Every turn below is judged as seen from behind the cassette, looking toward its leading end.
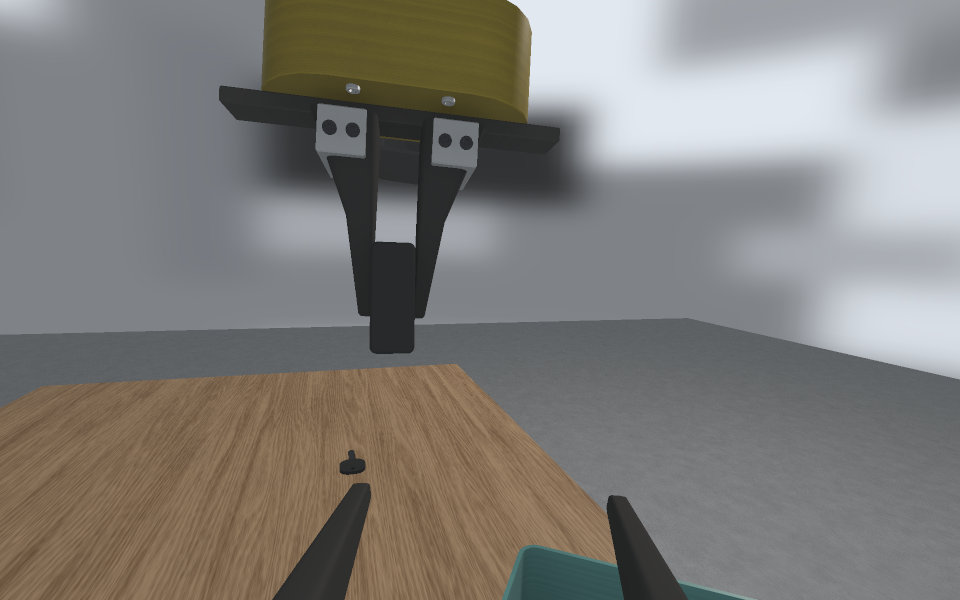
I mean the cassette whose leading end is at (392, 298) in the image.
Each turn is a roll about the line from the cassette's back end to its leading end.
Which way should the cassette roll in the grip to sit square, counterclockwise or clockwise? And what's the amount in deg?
counterclockwise, 2°
